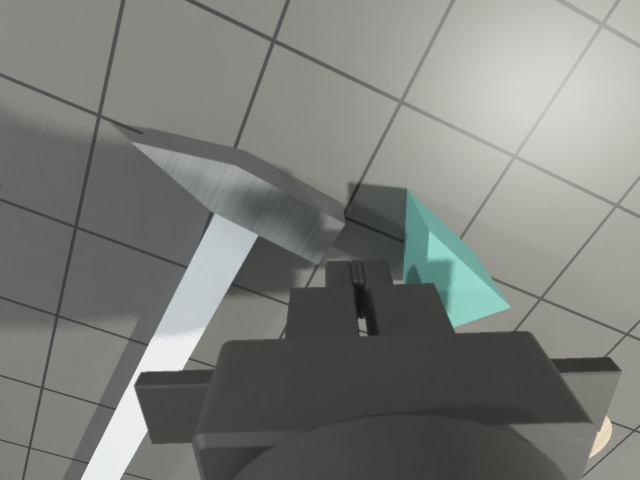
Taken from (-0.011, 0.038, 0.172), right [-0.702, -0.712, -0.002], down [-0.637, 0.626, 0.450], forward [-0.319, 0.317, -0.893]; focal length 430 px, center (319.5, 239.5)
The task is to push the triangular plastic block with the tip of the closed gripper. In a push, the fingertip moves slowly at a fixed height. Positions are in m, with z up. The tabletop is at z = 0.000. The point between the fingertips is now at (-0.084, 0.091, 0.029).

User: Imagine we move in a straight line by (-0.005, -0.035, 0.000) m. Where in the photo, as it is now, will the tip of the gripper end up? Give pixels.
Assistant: (435, 231)

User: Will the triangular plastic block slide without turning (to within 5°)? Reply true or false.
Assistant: false

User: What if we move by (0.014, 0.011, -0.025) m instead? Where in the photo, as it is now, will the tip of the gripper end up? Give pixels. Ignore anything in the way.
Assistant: (312, 244)

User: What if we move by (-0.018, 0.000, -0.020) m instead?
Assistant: (379, 278)

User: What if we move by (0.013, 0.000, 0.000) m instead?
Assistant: (332, 256)

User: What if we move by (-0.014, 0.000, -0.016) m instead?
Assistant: (375, 278)

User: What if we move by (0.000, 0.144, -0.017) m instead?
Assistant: (153, 423)

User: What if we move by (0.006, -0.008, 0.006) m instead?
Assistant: (362, 263)
